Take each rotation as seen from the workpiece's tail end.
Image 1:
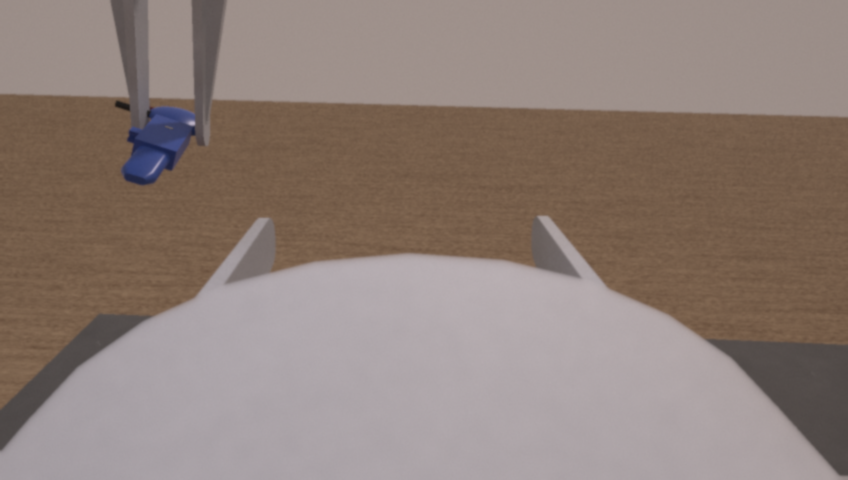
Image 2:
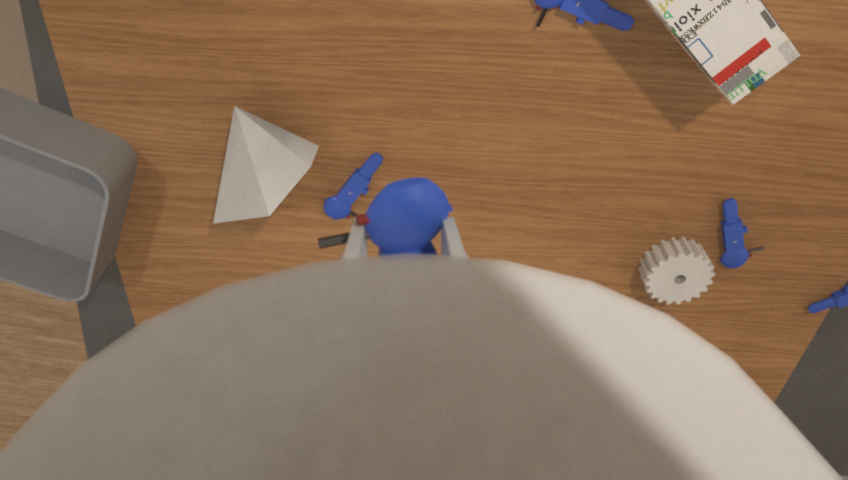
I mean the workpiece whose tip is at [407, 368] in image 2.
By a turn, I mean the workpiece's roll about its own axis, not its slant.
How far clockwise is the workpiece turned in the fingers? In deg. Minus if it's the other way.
-17
